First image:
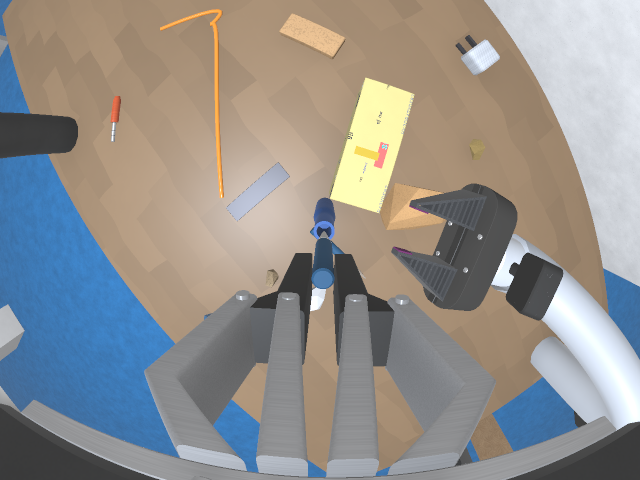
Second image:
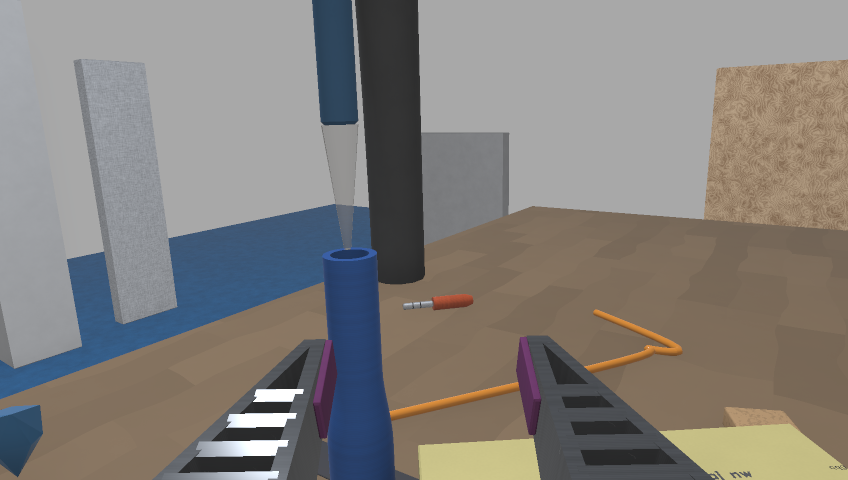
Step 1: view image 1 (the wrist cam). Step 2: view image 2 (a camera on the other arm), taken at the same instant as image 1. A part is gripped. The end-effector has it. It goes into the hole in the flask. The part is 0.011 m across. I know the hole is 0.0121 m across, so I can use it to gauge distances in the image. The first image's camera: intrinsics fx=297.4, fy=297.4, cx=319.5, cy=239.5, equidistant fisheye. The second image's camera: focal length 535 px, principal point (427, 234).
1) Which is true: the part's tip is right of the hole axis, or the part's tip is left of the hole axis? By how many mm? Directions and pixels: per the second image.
1 mm left
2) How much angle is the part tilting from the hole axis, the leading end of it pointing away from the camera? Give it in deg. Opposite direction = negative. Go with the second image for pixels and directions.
0
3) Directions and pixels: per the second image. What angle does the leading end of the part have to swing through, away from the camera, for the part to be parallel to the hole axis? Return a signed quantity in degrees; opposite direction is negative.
0
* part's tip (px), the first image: (324, 232)
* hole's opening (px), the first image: (324, 231)
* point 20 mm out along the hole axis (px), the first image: (324, 237)
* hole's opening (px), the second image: (349, 254)
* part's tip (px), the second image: (347, 248)
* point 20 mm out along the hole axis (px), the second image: (345, 190)
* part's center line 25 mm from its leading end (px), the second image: (342, 168)
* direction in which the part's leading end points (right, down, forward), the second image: [0.03, 0.98, 0.22]
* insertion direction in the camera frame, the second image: [0.03, 0.98, 0.22]
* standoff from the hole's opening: 2 mm
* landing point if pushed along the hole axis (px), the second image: (347, 254)
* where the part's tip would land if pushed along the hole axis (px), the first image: (324, 232)
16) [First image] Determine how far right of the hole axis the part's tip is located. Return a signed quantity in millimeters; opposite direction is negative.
0
